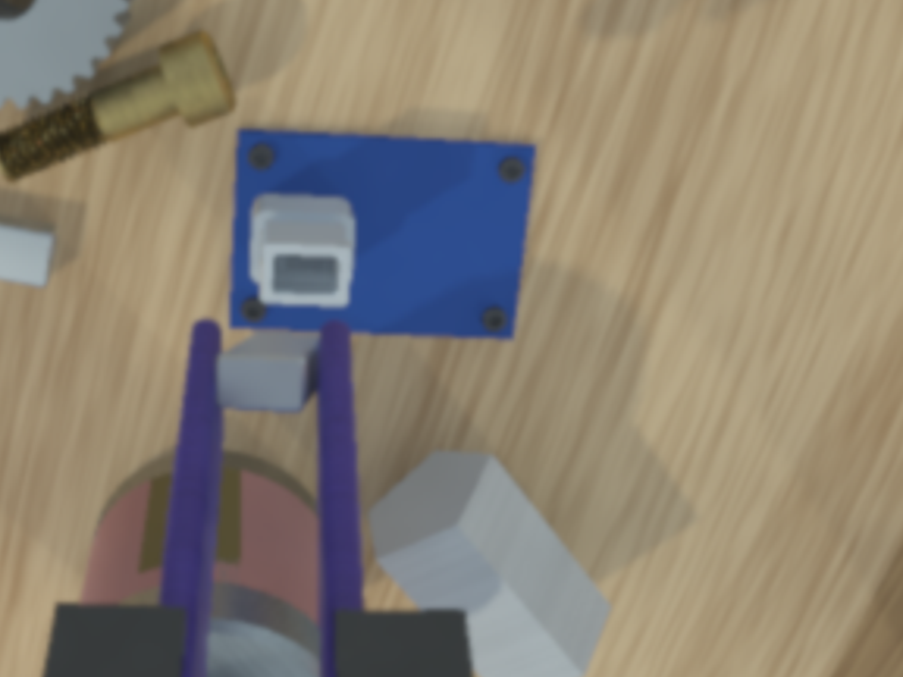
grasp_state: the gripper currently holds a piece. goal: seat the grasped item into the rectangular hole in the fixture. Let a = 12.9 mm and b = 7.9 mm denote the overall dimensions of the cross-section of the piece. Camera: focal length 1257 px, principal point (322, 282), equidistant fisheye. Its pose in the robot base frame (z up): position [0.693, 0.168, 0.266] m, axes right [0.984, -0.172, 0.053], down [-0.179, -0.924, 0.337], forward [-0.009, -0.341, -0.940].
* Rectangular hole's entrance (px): (305, 275)
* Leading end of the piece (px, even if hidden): (290, 355)
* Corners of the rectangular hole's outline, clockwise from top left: (273, 253), (340, 256), (337, 296), (271, 293)
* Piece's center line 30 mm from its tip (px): (265, 378)
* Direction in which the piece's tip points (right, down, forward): [0.09, -0.05, 0.99]
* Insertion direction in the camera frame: [-0.05, -0.34, 0.94]
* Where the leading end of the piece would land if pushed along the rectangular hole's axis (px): (284, 279)
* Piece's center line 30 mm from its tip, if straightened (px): (295, 435)

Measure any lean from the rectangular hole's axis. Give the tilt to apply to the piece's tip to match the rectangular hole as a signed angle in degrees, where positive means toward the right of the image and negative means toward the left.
-7°

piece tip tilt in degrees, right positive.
7

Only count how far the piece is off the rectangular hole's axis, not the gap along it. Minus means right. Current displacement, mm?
4.3 mm

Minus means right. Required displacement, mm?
-4.3 mm

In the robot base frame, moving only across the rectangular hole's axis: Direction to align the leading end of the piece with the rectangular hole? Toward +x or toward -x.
+x

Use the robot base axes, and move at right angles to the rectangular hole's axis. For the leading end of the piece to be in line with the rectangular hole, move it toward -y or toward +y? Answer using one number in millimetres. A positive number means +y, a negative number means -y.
+0.1

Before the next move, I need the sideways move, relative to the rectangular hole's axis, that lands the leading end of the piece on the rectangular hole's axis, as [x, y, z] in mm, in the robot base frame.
[4.3, 0.1, 0.0]

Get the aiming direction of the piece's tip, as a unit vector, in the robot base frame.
[0.09, -0.31, -0.95]

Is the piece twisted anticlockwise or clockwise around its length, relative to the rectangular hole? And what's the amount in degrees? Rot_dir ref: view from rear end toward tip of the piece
Anticlockwise, 3 degrees

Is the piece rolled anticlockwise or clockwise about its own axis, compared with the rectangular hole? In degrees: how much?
Anticlockwise, 3 degrees

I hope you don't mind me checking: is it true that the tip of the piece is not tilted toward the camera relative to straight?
Yes

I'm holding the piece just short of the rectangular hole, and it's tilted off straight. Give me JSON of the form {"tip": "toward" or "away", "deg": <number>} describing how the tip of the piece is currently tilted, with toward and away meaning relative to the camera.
{"tip": "away", "deg": 17}
